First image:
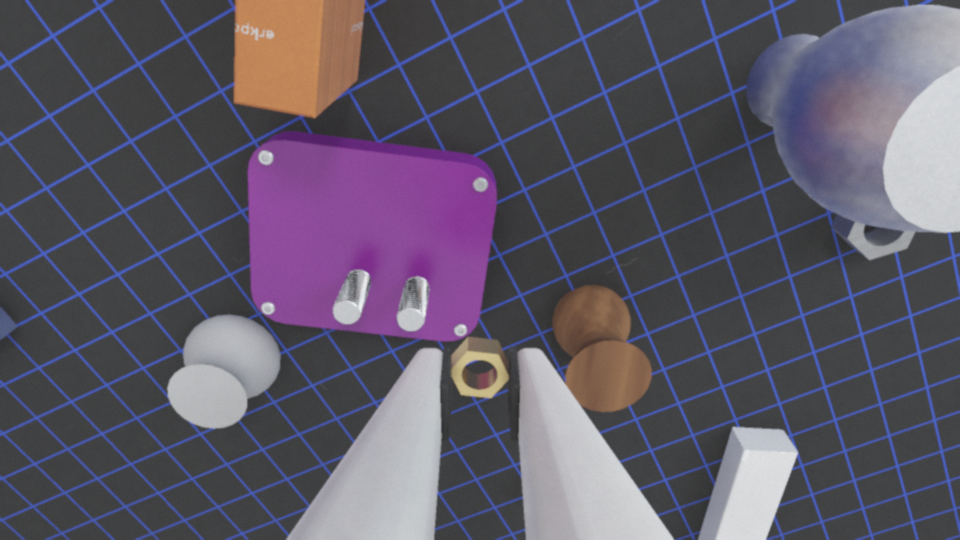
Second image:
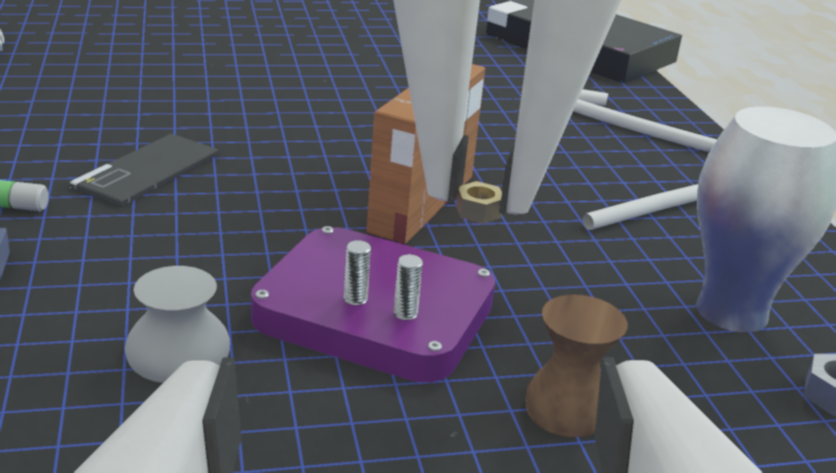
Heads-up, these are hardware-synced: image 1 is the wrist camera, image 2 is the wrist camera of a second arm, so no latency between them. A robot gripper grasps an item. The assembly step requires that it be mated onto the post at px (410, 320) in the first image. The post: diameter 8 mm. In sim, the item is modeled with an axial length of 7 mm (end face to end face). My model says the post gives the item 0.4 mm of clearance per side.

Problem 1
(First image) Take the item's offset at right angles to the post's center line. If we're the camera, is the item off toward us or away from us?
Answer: toward us
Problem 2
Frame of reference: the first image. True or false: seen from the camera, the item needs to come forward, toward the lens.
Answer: False
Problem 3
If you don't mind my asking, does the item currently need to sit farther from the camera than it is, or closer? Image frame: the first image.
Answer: farther
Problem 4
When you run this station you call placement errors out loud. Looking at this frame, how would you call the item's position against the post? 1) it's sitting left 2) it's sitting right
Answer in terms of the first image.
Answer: 2
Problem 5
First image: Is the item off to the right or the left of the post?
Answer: It's off to the right.
